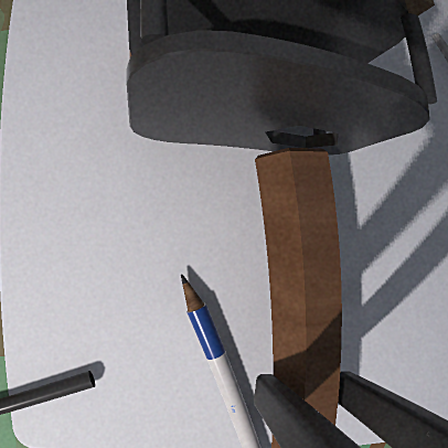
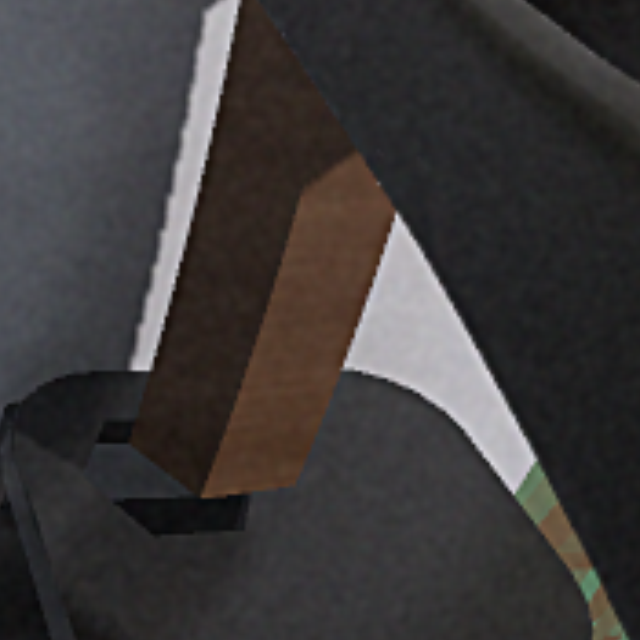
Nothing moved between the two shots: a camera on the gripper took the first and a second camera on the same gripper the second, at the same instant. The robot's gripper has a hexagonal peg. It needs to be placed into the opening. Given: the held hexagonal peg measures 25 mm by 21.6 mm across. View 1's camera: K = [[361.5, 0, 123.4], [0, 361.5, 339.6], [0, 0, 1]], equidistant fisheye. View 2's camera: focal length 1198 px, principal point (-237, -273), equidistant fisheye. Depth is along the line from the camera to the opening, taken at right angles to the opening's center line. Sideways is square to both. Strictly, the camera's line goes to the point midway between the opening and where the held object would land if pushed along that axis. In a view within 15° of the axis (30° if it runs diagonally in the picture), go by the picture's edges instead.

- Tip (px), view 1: (291, 155)
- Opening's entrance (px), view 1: (302, 138)
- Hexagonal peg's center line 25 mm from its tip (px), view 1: (302, 236)
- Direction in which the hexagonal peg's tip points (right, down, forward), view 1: [-0.14, -0.96, -0.26]
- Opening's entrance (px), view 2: (172, 474)
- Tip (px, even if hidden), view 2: (219, 440)
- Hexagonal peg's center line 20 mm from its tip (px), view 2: (259, 322)
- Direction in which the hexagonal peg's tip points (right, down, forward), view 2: [-0.05, 0.98, 0.20]
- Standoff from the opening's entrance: 6.2 mm
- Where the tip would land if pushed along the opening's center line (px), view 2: (201, 474)
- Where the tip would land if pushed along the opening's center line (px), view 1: (291, 135)
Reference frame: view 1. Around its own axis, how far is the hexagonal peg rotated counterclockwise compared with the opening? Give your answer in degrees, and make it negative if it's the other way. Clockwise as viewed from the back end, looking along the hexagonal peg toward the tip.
-2
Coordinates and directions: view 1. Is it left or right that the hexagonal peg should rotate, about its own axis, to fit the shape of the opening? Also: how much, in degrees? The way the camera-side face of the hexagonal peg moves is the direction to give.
2° left
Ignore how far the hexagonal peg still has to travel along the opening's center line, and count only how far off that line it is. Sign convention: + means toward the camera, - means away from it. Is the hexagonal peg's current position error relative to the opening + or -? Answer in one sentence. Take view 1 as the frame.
The error is +.
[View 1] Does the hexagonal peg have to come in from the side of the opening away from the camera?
No
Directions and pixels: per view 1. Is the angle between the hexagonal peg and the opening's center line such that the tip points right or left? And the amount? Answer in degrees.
8° left
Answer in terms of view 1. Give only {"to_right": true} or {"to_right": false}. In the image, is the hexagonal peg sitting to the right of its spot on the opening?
{"to_right": false}
